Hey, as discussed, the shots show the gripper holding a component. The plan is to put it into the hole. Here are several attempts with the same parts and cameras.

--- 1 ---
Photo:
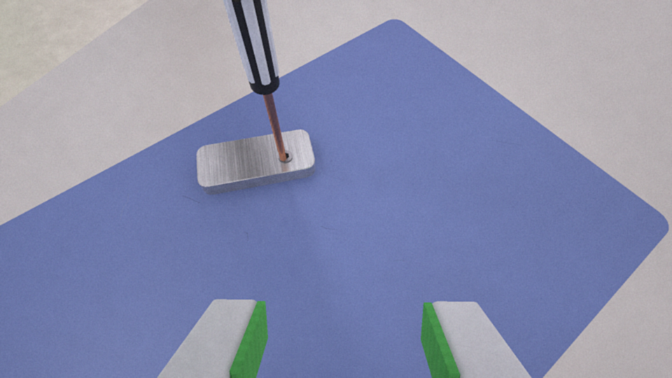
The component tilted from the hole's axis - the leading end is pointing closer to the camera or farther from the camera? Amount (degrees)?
6 degrees farther
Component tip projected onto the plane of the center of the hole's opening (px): (283, 159)
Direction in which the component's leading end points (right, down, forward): [-0.03, 0.38, 0.92]

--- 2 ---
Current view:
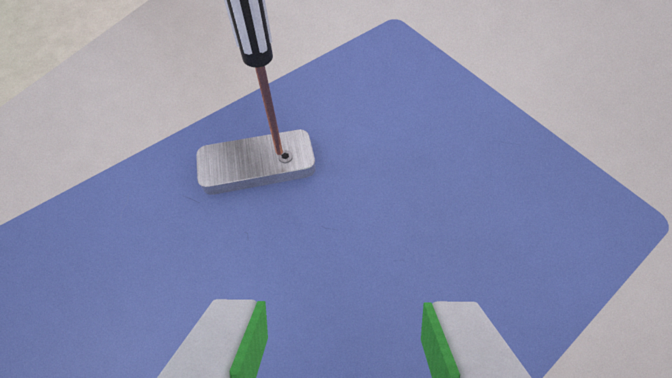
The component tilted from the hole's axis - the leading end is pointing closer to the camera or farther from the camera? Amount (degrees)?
0 degrees
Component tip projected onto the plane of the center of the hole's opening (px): (281, 160)
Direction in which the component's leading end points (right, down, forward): [-0.01, 0.48, 0.88]

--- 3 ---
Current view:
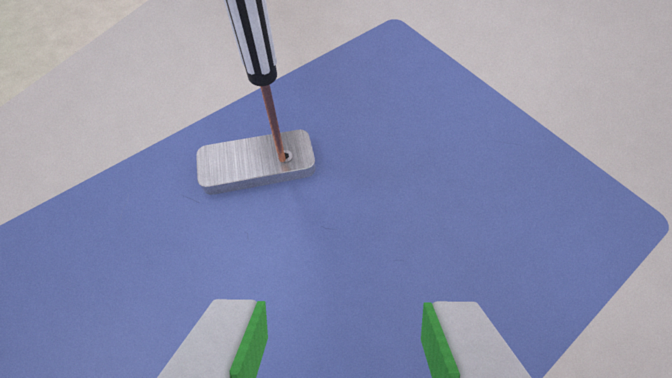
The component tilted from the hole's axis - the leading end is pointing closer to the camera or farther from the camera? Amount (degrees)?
2 degrees farther
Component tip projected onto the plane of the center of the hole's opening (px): (282, 160)
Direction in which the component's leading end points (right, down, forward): [-0.01, 0.45, 0.89]

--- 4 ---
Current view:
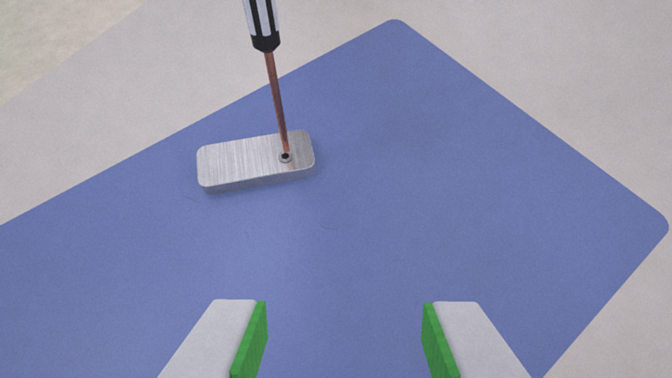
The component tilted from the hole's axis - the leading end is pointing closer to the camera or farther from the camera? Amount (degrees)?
9 degrees closer
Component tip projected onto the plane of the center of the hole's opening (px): (287, 153)
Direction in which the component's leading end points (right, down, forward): [0.02, 0.61, 0.79]

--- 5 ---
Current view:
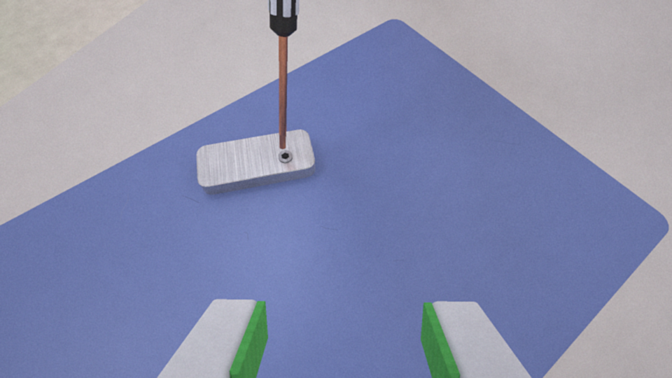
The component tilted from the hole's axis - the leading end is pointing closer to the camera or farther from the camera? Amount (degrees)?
16 degrees closer
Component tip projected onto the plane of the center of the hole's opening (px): (283, 153)
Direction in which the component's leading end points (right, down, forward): [-0.11, 0.72, 0.68]
